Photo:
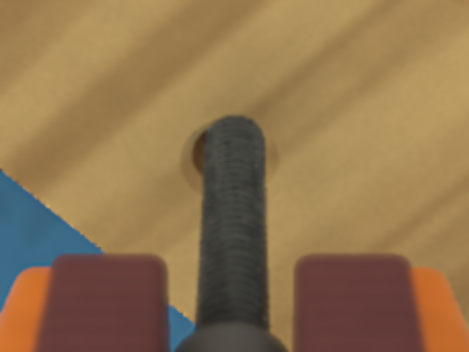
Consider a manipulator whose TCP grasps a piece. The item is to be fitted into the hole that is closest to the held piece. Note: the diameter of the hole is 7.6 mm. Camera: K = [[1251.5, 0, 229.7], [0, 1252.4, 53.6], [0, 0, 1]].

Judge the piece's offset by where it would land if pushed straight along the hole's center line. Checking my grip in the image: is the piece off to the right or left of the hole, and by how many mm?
Right, 0.8 mm
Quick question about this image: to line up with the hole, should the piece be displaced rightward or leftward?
It should be displaced leftward.
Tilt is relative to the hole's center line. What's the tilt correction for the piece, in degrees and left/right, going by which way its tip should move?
4° left
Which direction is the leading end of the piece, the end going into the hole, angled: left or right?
right
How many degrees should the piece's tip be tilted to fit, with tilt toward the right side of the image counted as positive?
-4°
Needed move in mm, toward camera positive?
-4.2 mm
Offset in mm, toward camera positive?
4.2 mm
